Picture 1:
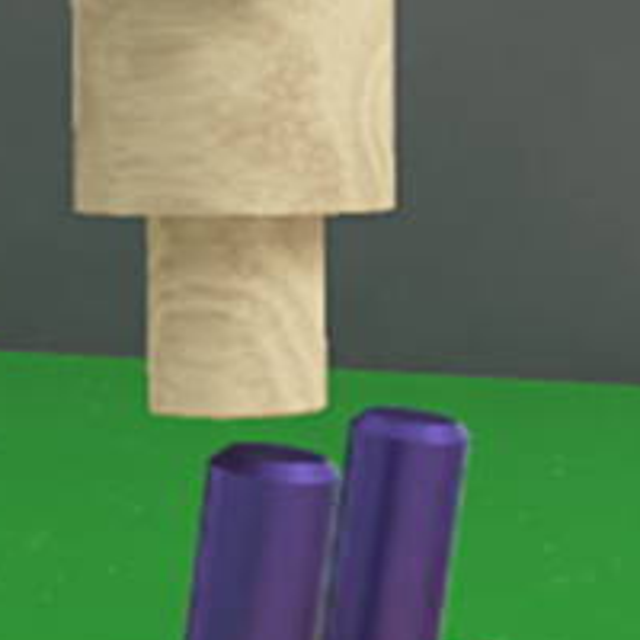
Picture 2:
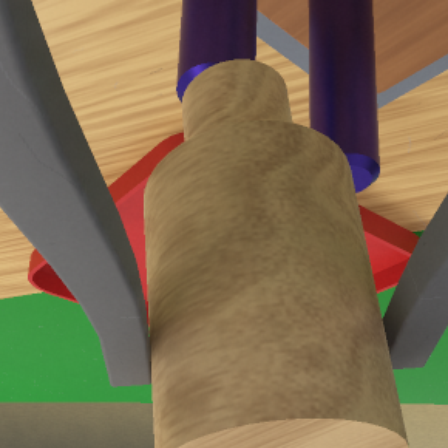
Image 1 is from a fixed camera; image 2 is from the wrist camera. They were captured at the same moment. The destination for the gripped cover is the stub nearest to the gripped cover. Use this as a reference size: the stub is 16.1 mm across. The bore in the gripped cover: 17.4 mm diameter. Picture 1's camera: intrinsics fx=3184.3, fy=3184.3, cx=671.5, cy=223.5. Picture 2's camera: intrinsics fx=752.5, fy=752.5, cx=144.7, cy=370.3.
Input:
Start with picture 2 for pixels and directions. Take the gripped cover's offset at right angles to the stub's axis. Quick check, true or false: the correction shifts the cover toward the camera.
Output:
False
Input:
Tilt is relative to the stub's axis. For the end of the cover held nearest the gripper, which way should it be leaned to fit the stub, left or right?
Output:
left
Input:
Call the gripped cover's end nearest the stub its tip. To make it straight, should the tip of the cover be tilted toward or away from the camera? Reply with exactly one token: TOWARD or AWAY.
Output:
TOWARD
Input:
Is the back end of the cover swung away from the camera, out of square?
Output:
No
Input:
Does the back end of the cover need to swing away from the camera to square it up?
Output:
Yes
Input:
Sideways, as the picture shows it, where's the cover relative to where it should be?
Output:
Too far right
